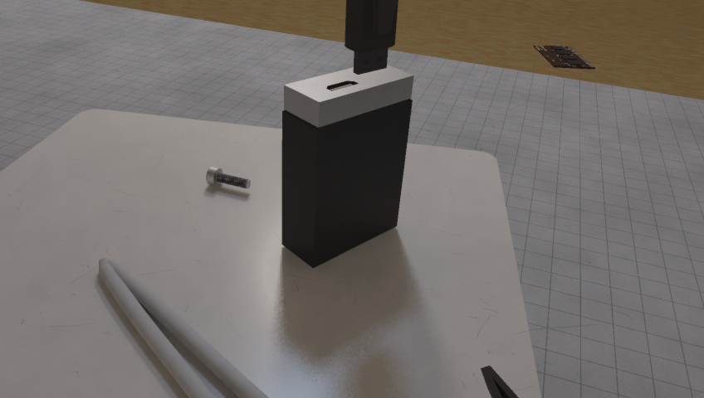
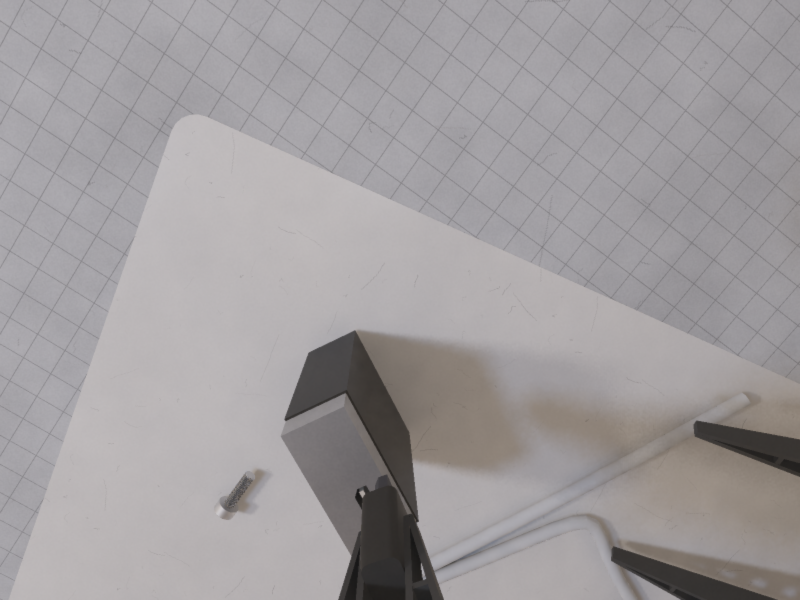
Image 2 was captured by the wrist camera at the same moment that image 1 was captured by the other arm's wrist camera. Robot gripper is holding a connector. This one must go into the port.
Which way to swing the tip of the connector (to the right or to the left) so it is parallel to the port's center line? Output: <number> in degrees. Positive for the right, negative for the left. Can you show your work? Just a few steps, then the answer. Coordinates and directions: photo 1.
Tip at (368, 69)
20 mm back along its center line: (371, 16)
If it were straight, that would be at (373, 16)
The difference has a component of 1.4 px to the left
At about 2.79 px/mm, that's 1.4 / 2.79 = 0.5 mm
Its tail end leans asin(0.5 / 20) = 1° that way, so its tip points to the right
=> -1

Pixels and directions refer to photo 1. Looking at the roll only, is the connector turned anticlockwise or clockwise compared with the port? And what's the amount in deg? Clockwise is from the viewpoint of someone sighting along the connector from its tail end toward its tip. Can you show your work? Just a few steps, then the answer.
Across its tip, its midline runs from (353, 73) to (382, 66)
Matched to the port, that would run from (355, 73) to (381, 66)
So it's rolled about 5° clockwise
=> 5 deg clockwise

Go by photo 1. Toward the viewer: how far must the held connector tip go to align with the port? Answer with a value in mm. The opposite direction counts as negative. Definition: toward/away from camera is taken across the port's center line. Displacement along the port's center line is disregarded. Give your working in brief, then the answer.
Photo 1: tip at (368, 69), port at (341, 85)
Photo 2: tip at (388, 496), port at (369, 507)
Let g be the gap along the axis, d the offset away from photo 1's camera, and s the offset to the right in photo 1
s ≈ 10.0 mm
In photo 1 it looks 6.3 mm out along the axis: 0.94 g + 0.35 d - 0.01 s = 6.3
In photo 2 it looks 5.4 mm across the axis (right is positive): -0.96 d + 0.28 s = 5.4
Solving: g = 7.8 mm, d = -2.7 mm
=> -2.7

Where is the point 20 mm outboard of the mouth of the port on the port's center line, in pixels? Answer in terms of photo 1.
(344, 33)

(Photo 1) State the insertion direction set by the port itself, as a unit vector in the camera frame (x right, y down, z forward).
[-0.06, 0.85, 0.52]

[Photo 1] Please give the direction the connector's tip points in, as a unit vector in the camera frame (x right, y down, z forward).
[-0.03, 0.85, 0.53]

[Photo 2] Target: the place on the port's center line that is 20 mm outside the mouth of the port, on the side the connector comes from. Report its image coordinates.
(368, 550)

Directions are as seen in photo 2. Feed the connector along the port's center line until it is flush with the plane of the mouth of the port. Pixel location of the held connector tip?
(388, 481)

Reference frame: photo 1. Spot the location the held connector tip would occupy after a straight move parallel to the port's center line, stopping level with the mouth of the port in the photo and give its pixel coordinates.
(367, 89)

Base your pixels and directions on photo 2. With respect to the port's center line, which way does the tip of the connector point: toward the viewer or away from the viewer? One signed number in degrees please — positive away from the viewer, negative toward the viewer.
-2

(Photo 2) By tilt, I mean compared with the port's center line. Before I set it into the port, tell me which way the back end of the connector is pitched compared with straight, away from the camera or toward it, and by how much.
Away from the camera by 2°
